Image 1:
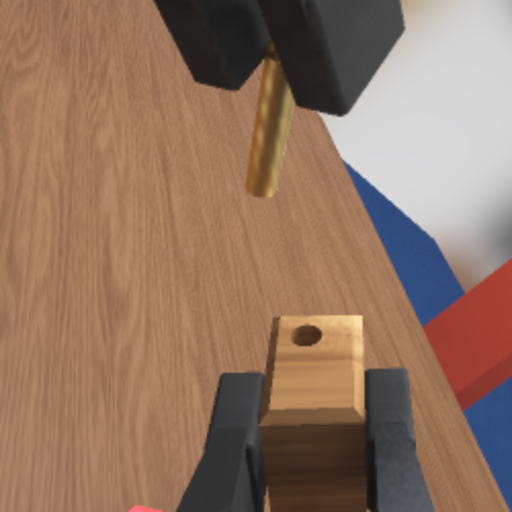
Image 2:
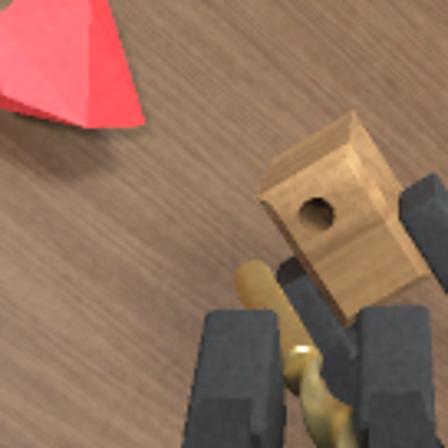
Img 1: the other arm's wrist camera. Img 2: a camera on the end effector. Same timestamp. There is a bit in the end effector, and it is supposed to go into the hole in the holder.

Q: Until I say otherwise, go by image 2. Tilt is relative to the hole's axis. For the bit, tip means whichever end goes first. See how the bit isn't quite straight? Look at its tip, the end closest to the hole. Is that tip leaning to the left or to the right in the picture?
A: Left
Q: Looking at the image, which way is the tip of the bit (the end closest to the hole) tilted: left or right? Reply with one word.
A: left
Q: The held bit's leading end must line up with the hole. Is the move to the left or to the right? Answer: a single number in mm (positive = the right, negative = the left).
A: 7
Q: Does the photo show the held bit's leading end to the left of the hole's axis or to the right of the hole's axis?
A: Left
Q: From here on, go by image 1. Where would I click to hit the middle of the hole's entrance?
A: (306,335)
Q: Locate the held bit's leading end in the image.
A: (260,188)
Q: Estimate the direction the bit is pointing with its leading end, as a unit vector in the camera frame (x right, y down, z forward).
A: [-0.26, 0.65, 0.72]
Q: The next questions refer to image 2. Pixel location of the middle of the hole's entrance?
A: (316,215)
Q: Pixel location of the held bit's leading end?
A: (251,277)
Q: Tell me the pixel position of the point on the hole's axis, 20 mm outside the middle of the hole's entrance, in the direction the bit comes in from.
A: (308,253)
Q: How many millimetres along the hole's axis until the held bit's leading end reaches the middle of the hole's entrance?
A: 31 mm
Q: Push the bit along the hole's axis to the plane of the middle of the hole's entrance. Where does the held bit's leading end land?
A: (272,215)
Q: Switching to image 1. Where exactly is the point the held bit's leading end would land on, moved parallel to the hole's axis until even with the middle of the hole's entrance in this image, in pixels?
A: (275,322)
